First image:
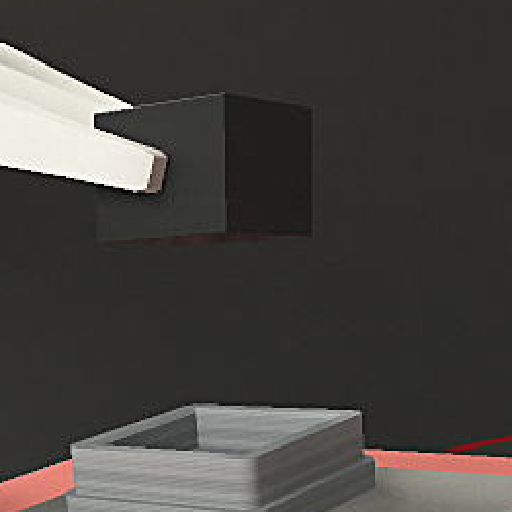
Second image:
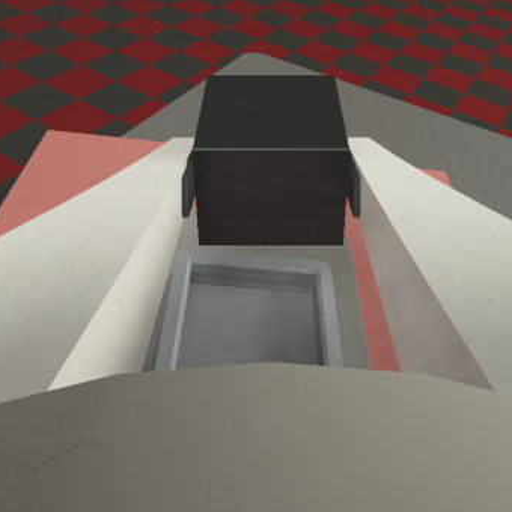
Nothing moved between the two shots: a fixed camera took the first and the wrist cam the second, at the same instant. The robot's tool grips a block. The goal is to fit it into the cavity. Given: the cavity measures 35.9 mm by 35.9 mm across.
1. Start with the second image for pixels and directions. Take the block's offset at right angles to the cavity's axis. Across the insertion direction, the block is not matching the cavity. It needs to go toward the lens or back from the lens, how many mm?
Toward the lens, 0.9 mm.
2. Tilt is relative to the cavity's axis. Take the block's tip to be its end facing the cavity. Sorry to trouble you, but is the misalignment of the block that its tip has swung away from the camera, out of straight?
Yes
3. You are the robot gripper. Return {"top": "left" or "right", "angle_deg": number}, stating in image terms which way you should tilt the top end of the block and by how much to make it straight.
{"top": "right", "angle_deg": 7.1}
